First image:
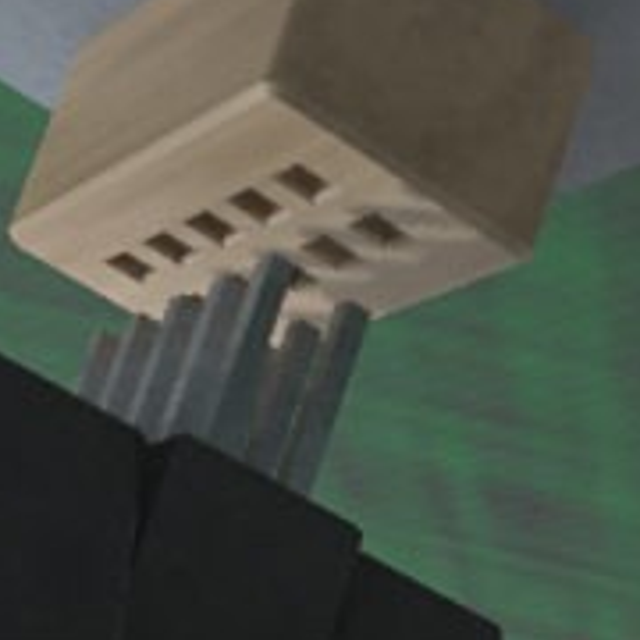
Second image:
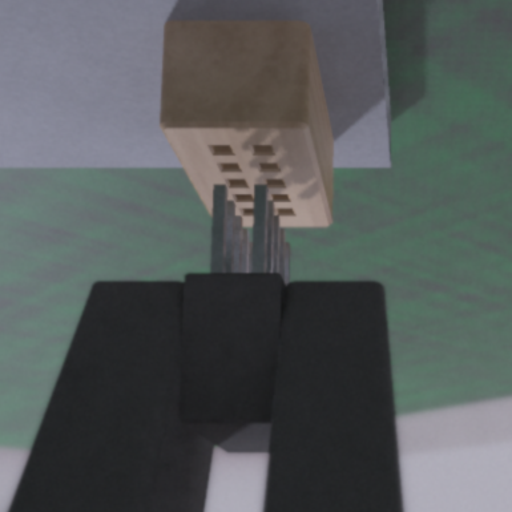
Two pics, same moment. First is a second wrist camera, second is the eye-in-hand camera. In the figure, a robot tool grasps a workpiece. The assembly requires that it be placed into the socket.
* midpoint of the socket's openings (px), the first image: (251, 251)
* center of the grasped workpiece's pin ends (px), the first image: (224, 323)
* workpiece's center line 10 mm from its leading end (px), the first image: (143, 551)
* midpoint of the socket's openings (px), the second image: (255, 183)
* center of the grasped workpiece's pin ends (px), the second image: (255, 217)
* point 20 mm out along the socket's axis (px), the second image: (249, 392)
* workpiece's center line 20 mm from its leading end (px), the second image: (249, 428)
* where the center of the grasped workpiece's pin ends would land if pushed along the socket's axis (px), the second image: (256, 183)
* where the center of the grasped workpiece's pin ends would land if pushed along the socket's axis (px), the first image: (250, 251)
